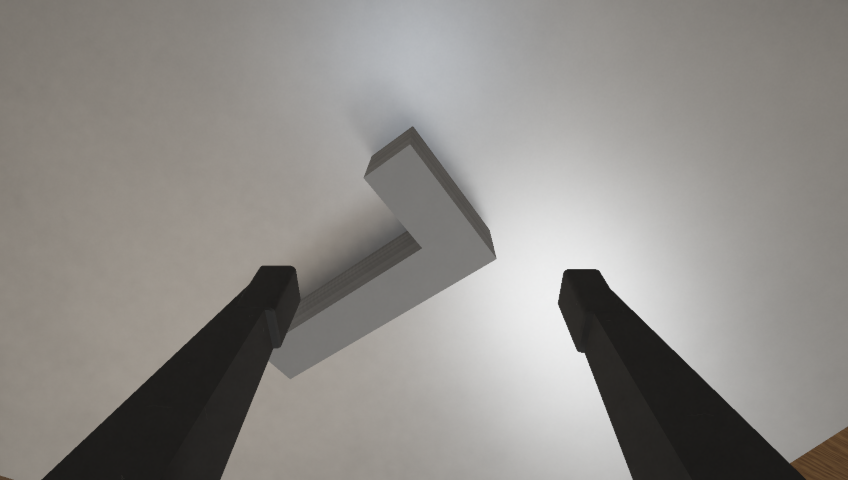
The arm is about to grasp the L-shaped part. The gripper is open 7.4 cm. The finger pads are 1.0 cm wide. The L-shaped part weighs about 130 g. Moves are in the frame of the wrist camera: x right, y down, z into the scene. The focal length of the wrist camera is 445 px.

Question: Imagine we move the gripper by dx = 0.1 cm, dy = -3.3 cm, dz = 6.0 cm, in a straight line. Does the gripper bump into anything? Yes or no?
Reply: No
